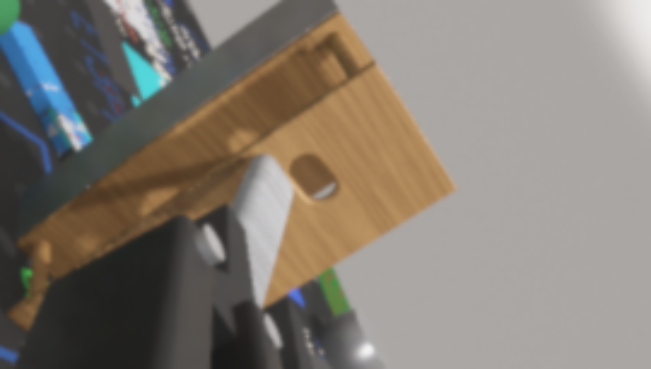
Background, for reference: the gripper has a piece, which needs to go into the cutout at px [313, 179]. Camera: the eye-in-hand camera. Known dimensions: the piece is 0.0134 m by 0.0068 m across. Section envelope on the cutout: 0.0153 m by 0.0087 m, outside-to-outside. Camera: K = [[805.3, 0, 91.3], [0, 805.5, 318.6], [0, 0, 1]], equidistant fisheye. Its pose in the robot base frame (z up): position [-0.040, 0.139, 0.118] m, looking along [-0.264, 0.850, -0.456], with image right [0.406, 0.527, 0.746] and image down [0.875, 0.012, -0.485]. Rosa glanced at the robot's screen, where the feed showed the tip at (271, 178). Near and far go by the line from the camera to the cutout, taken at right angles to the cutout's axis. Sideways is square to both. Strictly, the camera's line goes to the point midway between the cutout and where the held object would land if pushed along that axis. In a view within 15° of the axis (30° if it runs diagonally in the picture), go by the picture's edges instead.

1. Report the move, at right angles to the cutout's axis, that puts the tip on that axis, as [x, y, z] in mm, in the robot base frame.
[5.3, 6.7, 7.3]
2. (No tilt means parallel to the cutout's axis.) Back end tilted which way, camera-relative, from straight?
Toward the camera.
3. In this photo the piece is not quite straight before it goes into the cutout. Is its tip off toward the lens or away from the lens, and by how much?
Away from the lens, 18°
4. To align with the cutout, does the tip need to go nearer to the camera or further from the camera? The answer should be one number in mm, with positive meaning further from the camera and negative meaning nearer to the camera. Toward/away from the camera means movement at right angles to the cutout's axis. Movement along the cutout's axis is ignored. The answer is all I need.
6
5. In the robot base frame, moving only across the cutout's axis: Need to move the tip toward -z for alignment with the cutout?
no
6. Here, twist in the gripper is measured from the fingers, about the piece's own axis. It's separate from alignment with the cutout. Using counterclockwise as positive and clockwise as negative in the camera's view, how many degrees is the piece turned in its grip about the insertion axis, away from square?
+7°
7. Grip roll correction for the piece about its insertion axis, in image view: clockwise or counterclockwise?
clockwise
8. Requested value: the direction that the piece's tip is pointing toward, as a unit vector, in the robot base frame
[-0.51, 0.86, 0.09]
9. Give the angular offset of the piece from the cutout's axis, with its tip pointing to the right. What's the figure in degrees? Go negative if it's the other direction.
11
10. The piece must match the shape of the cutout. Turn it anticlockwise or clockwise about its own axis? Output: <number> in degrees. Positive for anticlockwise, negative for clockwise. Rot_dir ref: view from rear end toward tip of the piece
0
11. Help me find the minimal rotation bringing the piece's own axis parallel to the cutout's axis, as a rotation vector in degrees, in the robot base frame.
[-3, -4, 21]
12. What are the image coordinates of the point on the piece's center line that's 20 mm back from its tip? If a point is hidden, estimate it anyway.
(261, 208)
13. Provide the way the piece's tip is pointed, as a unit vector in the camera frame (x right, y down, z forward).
[0.31, -0.48, 0.82]
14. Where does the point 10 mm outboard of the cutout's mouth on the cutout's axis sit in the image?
(322, 203)
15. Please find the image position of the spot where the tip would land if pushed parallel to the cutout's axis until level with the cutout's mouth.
(269, 173)
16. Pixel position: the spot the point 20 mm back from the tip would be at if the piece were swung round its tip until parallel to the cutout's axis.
(286, 228)
